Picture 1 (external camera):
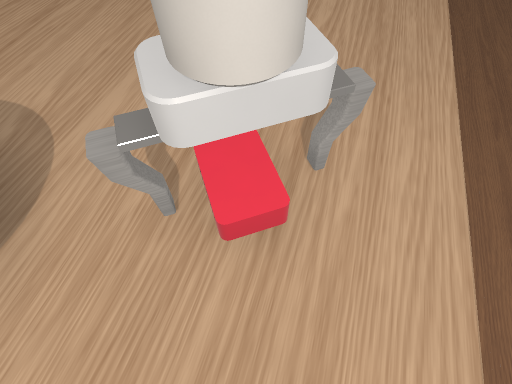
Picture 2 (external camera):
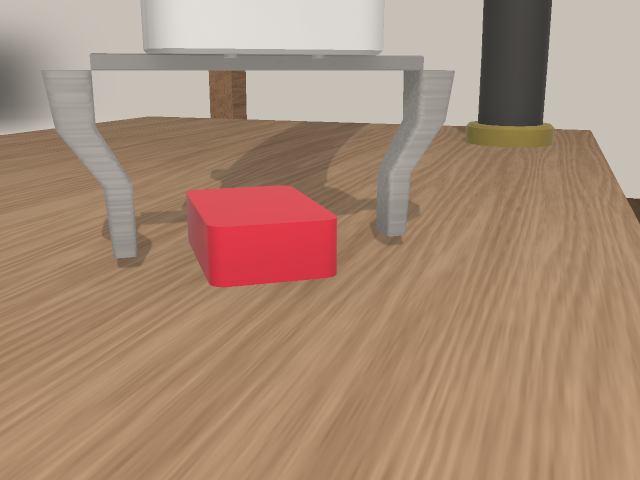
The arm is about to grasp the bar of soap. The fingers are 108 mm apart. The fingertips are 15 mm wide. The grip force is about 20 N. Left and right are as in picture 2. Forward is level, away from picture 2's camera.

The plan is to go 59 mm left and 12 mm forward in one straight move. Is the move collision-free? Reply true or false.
false
